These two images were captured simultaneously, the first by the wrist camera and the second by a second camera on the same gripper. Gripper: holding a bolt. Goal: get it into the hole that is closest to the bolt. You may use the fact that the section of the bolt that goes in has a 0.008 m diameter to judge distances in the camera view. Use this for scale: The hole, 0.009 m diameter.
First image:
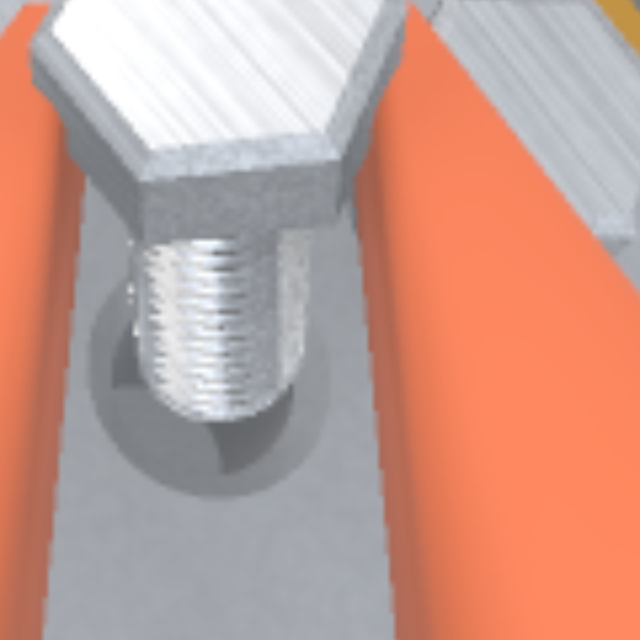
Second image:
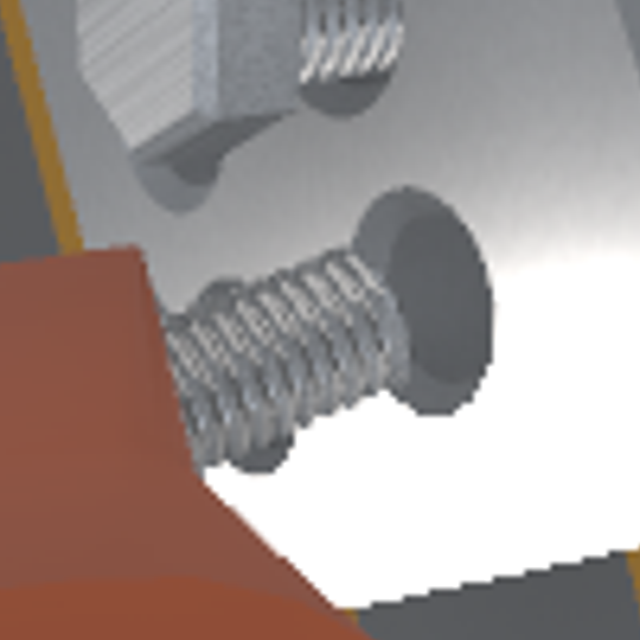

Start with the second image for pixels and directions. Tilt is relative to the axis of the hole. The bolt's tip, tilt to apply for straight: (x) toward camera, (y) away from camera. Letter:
y
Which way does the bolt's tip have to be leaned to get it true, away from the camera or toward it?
Away
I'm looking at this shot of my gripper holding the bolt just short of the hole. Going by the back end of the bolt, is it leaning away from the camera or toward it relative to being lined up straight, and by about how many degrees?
Away from the camera, 11.9°
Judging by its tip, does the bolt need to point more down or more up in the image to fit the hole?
down
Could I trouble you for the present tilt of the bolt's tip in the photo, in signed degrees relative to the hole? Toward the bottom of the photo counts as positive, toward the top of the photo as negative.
-9.7°
